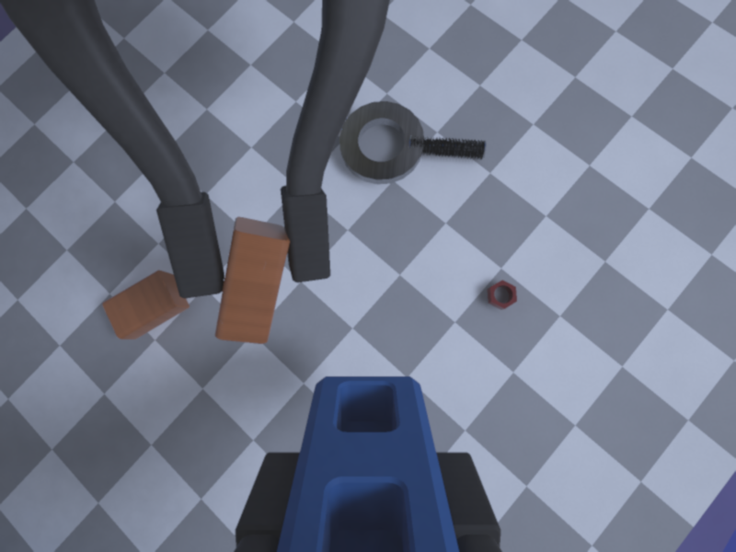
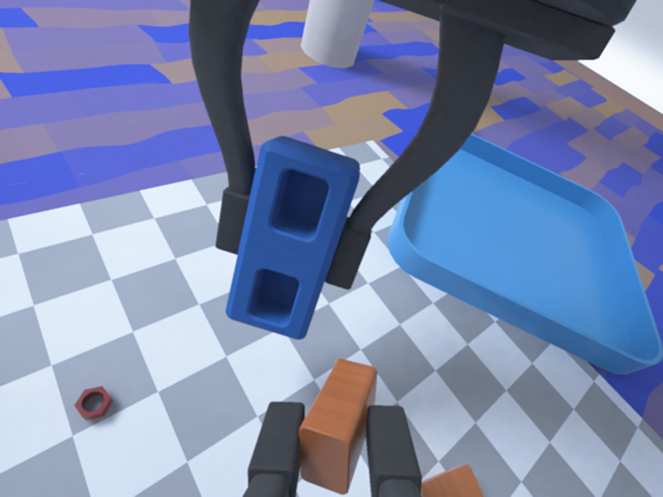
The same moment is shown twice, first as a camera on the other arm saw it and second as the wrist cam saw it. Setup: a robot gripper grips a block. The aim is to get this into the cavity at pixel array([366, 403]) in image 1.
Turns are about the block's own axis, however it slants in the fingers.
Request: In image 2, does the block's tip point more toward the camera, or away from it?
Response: Away
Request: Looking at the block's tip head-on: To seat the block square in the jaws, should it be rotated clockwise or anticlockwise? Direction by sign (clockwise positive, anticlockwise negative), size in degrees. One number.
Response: 0.2
